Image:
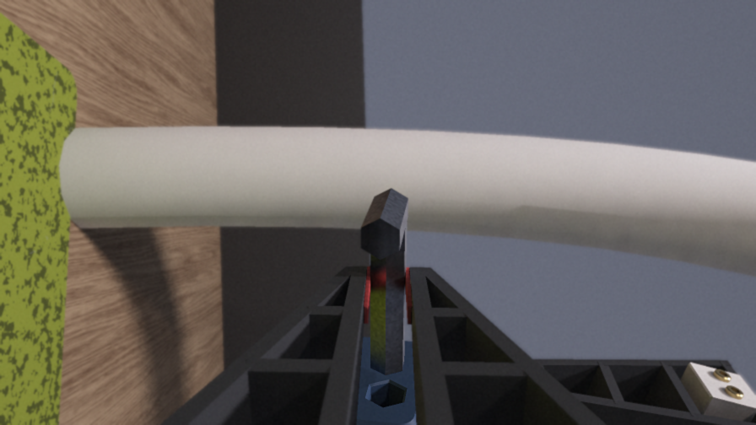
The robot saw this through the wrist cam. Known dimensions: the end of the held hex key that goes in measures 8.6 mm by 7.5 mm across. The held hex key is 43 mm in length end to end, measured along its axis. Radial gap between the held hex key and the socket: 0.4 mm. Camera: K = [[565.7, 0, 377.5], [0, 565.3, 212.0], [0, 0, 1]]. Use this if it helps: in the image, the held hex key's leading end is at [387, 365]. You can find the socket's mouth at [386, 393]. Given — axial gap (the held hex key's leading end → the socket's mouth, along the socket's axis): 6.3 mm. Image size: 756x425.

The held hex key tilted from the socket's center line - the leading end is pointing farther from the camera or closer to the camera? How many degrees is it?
farther, 1°
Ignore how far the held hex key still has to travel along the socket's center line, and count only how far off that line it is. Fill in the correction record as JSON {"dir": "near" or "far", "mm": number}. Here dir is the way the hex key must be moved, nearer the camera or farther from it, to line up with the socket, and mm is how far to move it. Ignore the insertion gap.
{"dir": "near", "mm": 2.0}
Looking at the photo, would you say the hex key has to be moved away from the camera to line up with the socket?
No
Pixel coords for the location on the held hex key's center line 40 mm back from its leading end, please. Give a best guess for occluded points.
[388, 207]
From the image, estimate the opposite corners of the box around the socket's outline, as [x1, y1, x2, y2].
[367, 381, 404, 405]
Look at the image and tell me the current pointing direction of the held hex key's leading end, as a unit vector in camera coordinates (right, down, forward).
[0.00, 0.93, 0.36]
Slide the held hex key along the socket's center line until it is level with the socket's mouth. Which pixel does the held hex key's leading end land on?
[387, 387]
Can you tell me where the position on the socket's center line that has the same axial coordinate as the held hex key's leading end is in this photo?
[386, 370]
